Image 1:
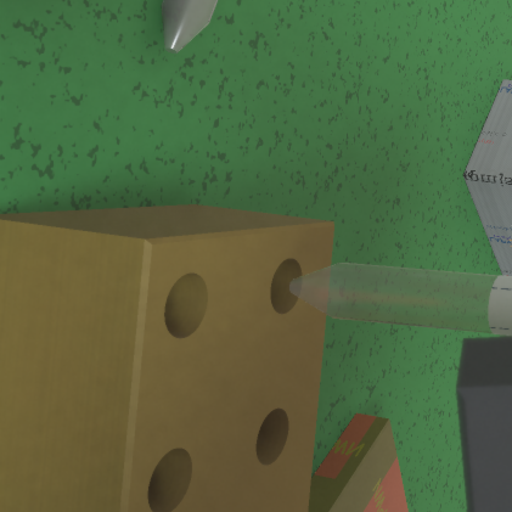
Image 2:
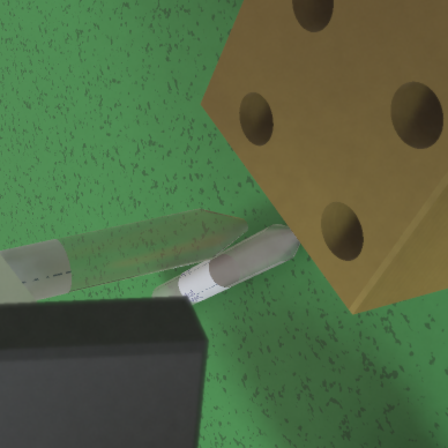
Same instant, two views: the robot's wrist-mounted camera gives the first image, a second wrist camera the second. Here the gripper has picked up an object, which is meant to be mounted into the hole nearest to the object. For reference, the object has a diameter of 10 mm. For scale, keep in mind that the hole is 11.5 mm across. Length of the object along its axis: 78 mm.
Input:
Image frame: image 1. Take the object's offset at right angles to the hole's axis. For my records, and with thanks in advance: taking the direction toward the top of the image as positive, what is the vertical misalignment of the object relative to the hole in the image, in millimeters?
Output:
+6.1 mm

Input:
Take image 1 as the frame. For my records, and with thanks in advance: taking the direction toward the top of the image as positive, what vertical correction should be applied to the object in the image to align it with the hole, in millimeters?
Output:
-6.1 mm

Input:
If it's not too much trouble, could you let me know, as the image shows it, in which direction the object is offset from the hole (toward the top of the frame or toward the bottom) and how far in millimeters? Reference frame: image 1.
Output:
Toward the top of the frame, 6.1 mm

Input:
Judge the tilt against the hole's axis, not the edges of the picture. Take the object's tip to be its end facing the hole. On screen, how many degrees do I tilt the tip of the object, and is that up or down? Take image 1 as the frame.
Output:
3°, up

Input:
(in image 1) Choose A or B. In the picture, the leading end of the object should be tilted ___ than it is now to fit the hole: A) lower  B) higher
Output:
B

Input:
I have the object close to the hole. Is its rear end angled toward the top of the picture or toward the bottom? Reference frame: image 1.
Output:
Top

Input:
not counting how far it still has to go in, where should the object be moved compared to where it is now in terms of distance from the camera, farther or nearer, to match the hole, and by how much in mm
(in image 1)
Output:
nearer, 7.9 mm

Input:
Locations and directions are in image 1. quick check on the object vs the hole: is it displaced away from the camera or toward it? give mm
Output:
away from the camera, 7.9 mm

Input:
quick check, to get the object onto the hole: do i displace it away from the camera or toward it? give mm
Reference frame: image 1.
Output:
toward the camera, 7.9 mm
